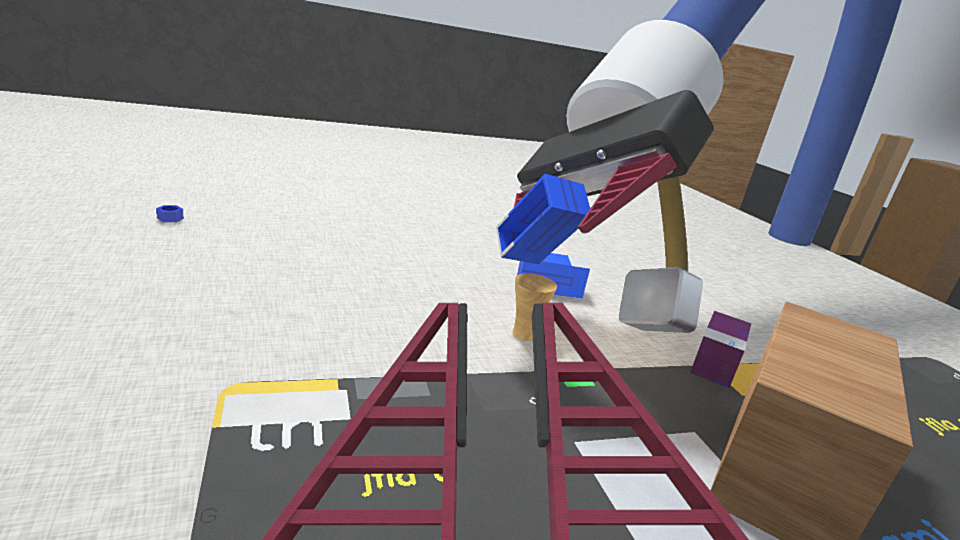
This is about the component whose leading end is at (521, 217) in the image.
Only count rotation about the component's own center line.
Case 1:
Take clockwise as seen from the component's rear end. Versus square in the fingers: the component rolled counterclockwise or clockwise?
clockwise
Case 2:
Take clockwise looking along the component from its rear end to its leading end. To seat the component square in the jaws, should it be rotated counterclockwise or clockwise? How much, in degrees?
counterclockwise, 25 degrees
